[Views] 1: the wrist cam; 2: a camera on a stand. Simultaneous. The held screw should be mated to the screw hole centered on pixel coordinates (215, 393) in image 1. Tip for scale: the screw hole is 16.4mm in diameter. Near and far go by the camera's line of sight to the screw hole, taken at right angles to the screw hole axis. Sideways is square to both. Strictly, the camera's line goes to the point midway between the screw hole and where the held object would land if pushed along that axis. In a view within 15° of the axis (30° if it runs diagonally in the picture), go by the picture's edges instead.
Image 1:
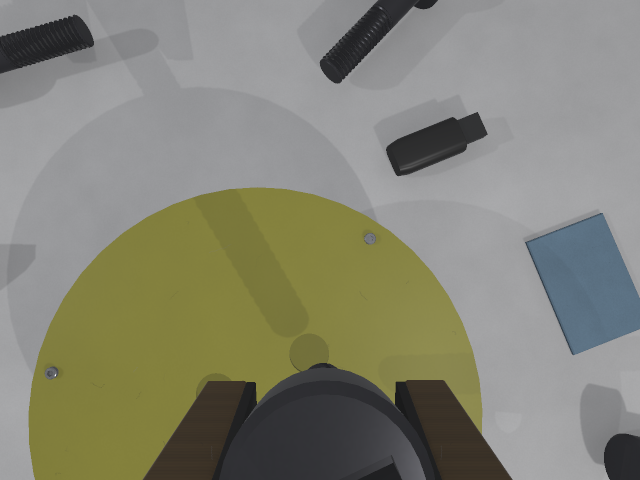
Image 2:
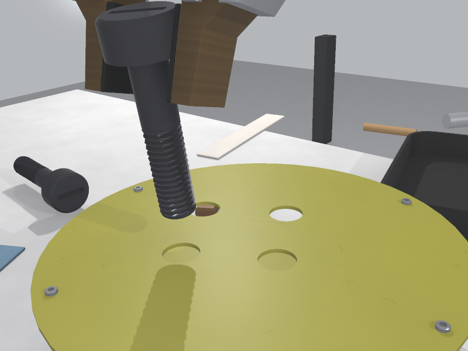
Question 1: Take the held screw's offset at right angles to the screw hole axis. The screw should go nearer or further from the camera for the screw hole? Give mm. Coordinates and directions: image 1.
Further, 25.2 mm.
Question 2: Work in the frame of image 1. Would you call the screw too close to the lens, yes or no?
Yes
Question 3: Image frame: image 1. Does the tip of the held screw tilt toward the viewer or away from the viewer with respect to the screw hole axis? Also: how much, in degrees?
away, 8°
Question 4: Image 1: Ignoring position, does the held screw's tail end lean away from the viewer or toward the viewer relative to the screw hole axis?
toward
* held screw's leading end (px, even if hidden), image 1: [322, 384]
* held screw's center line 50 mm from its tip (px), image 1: [324, 425]
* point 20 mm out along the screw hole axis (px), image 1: [199, 414]
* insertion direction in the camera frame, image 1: [0.00, 0.07, 1.00]
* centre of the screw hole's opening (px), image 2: [277, 259]
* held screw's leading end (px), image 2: [178, 209]
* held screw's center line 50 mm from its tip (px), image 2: [156, 102]
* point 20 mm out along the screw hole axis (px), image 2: [277, 216]
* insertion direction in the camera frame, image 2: [0.04, 0.92, 0.40]
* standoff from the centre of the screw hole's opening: 16.2 mm
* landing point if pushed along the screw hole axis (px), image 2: [181, 241]
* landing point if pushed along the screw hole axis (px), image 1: [322, 371]
